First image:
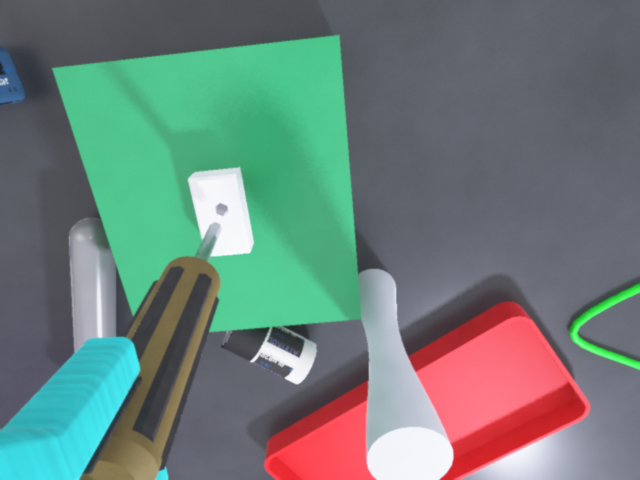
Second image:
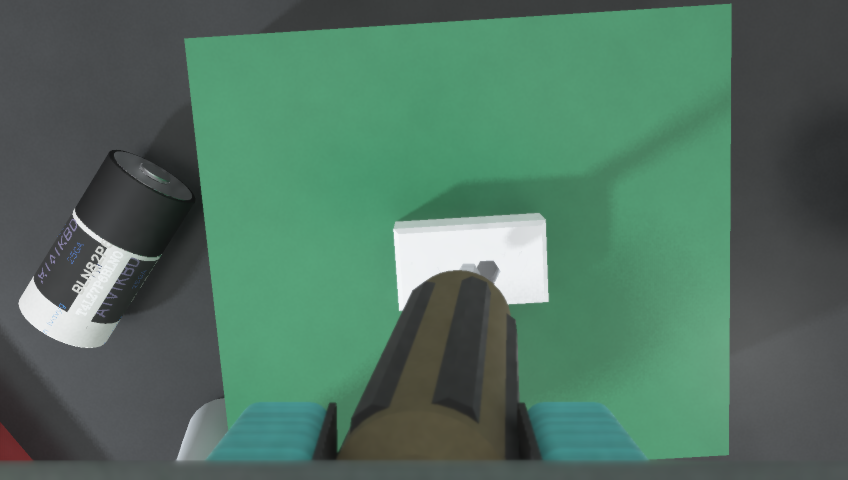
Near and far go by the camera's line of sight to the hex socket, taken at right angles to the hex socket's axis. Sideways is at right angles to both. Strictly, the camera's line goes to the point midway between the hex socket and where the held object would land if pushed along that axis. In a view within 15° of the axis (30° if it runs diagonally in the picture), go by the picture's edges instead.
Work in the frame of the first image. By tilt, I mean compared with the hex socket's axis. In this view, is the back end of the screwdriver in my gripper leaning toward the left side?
No
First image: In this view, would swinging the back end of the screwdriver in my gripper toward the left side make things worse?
No
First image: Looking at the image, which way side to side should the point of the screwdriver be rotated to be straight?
Right
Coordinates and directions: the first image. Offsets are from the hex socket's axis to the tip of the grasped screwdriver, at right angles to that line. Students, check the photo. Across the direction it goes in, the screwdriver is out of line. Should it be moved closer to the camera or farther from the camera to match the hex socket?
Closer
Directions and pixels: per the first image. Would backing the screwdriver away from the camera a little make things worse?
Yes
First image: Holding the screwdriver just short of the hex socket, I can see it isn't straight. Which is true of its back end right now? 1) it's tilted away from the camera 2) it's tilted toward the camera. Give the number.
1
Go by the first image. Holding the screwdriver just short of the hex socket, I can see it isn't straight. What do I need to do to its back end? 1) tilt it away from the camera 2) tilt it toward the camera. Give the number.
2
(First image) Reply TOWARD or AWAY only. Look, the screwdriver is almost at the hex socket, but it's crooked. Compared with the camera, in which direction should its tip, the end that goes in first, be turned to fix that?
AWAY
